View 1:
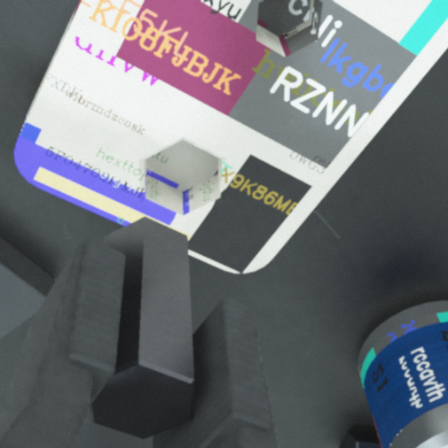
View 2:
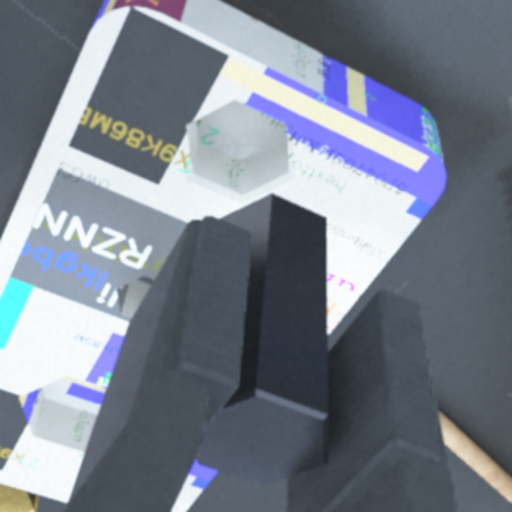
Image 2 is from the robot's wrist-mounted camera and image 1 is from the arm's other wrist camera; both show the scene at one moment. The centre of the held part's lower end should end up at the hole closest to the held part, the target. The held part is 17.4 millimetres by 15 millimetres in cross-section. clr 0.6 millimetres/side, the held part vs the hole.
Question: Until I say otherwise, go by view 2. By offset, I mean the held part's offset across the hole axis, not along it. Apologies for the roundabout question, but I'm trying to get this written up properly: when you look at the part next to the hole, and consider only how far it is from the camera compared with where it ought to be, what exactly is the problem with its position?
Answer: It's too close to the camera
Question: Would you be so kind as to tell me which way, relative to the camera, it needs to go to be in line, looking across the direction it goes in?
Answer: Away from the camera
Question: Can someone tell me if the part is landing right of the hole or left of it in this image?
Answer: It's landing right of it.
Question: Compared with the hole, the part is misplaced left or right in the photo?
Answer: Right
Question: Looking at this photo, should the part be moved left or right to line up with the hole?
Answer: It should be moved left.
